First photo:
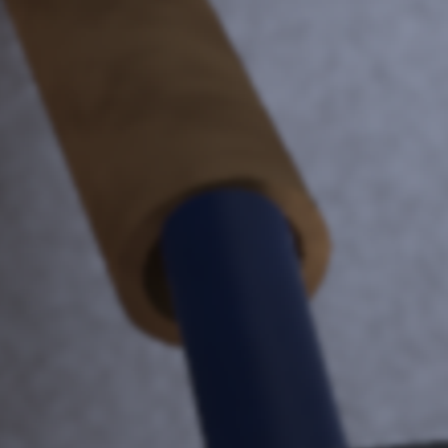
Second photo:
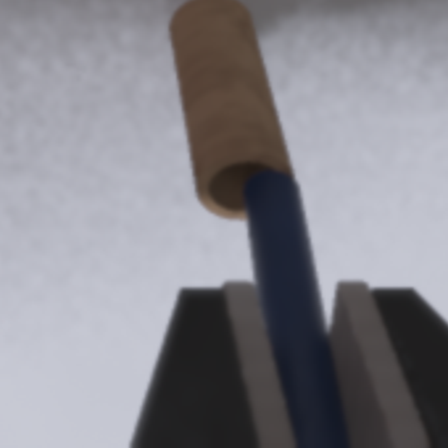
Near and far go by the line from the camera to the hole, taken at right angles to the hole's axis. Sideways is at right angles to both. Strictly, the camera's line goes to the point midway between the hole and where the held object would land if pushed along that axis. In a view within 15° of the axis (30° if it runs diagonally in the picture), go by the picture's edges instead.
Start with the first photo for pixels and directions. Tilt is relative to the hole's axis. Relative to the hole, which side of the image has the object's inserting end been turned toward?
Right

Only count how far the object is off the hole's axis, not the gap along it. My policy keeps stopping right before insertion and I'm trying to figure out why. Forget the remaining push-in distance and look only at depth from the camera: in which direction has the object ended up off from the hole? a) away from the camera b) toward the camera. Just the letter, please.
b

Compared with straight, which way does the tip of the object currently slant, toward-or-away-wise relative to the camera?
Toward the camera
